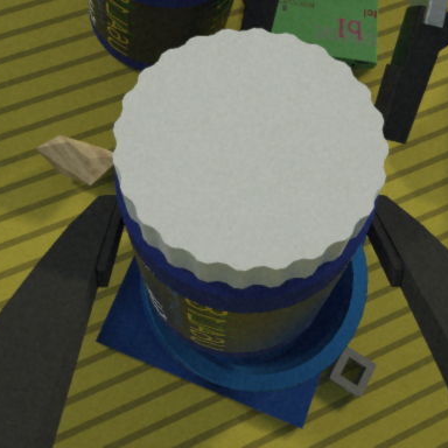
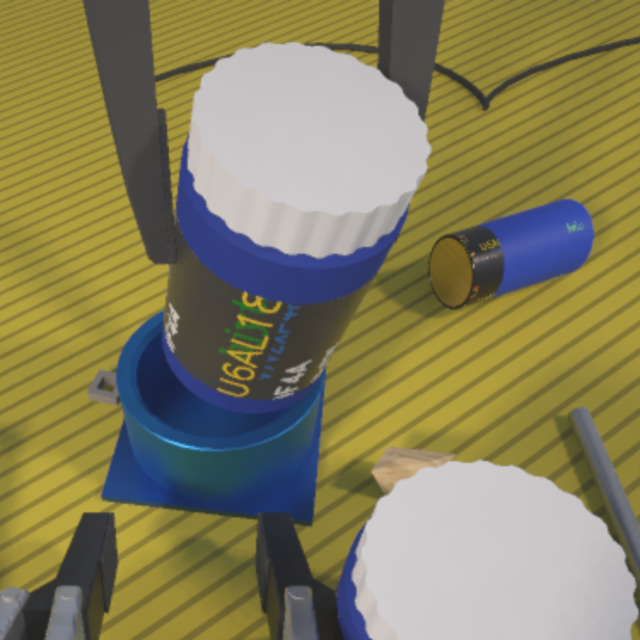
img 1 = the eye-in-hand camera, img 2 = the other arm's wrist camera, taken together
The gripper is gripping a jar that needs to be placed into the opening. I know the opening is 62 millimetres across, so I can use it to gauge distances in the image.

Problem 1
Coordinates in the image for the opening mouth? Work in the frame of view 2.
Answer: (219, 366)
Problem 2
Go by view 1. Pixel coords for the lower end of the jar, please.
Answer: (236, 264)
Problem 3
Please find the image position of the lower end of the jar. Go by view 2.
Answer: (243, 344)
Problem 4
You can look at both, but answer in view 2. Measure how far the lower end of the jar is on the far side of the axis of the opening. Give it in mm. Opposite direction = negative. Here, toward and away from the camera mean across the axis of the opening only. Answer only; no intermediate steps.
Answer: 1.2
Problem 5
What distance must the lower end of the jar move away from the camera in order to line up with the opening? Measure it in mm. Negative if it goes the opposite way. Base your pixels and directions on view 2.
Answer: -1.2
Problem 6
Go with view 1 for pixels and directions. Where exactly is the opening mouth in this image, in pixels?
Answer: (258, 271)
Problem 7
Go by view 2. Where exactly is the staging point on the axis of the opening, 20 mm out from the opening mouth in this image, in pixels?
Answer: (217, 324)
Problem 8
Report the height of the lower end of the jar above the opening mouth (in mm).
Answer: 9.3 mm
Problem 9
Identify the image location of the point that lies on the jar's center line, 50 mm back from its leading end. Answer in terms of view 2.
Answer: (278, 234)
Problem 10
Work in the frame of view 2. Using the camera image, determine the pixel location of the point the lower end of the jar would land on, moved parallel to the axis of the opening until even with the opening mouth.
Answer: (243, 363)
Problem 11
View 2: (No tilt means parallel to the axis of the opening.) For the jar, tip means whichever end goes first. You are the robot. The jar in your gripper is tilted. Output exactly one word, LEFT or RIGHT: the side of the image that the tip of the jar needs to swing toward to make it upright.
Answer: RIGHT
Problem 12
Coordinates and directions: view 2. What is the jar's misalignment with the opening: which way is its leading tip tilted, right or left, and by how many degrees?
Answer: Left, 10.1 degrees
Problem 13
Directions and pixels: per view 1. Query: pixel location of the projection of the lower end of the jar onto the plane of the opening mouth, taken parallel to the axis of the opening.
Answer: (231, 267)
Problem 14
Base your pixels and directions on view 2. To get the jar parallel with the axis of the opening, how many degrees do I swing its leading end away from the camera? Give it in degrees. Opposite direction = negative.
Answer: -9.2
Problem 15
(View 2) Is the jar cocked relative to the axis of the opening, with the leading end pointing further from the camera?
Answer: Yes
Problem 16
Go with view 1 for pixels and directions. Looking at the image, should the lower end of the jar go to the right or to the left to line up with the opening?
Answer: Right
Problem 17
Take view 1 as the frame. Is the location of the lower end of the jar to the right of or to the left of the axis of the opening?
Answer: Left
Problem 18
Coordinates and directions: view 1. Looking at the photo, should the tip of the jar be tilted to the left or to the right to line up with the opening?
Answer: To the left.
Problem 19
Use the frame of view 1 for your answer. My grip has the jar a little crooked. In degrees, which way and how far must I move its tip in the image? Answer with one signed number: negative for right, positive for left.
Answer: 7.6°
